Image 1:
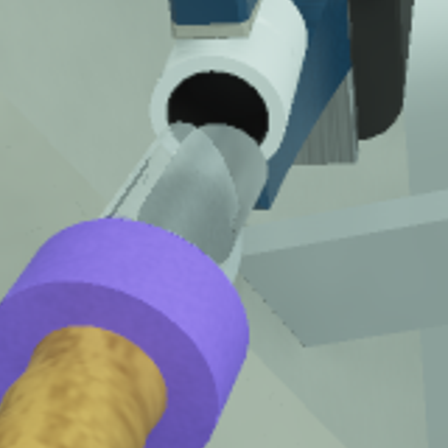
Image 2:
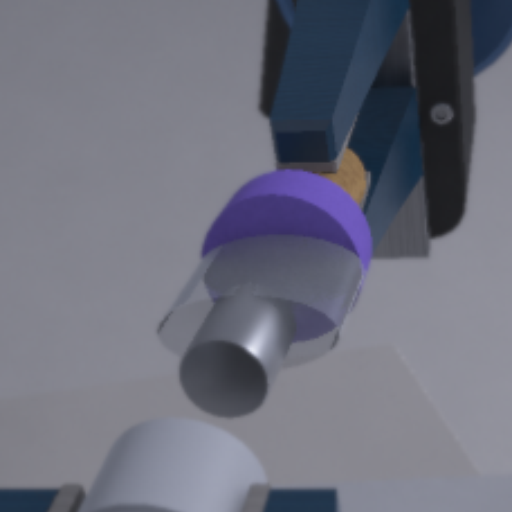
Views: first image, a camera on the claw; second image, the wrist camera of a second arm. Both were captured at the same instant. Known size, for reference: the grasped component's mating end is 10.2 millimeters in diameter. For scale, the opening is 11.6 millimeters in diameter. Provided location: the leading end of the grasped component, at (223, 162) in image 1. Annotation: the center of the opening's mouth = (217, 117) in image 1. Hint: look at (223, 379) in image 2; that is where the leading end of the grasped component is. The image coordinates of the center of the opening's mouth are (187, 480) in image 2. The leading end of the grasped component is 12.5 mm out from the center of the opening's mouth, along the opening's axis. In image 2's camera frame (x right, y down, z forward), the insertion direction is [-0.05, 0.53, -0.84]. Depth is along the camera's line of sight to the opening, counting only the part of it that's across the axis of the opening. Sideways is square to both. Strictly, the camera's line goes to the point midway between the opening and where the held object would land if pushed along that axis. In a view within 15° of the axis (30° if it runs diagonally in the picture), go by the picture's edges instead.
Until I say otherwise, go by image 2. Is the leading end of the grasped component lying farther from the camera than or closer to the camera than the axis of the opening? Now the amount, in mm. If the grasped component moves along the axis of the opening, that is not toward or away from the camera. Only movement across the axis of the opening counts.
Closer, 3 mm

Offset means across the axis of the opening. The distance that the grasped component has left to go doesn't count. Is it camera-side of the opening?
Yes.

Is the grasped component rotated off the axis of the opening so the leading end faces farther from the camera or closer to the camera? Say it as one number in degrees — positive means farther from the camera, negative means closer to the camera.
-6

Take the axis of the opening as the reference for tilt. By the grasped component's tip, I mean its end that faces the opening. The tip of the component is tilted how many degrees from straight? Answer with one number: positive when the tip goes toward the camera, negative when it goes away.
+6°

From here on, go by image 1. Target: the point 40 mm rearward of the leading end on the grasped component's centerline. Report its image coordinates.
(88, 401)

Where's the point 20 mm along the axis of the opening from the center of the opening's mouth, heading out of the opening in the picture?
(185, 207)

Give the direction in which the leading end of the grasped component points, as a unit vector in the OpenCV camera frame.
[0.20, -0.51, 0.84]

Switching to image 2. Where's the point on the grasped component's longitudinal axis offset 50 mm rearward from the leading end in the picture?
(312, 210)

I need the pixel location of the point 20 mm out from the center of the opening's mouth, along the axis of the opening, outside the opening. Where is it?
(235, 360)

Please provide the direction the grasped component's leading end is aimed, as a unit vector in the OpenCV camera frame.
[-0.06, 0.42, -0.90]

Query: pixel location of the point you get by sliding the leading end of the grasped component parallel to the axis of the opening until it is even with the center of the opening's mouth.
(192, 458)

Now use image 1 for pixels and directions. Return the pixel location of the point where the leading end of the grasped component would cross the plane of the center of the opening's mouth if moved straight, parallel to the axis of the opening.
(241, 109)
